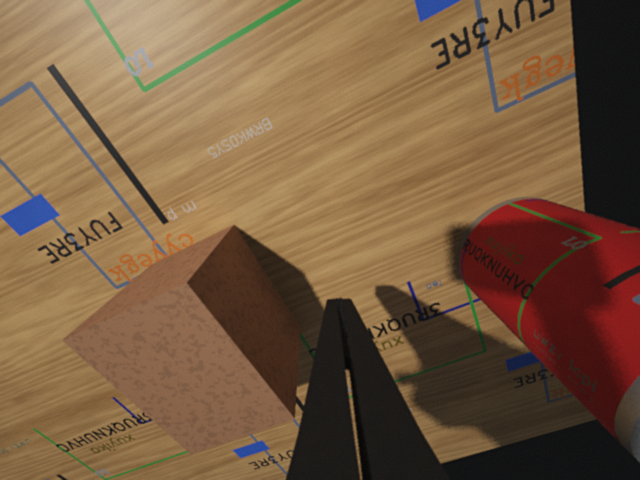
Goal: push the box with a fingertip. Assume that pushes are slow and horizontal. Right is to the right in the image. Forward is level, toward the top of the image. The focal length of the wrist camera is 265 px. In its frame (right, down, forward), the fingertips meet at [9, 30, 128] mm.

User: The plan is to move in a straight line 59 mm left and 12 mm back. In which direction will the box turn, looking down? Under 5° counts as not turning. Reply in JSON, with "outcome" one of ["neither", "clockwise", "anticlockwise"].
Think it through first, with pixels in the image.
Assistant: The push goes from [338, 303] to [217, 325].
In the image, it goes mostly left.
The center of mass is at [214, 332]. Projected to the push's height, it's at [200, 359].
The push's line passes above the center of mass.
Pushing left, above the center of mass, turns it counterclockwise.
Answer: {"outcome": "anticlockwise"}

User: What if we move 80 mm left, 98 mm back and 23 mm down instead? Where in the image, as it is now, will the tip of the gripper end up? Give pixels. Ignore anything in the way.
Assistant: [216, 400]
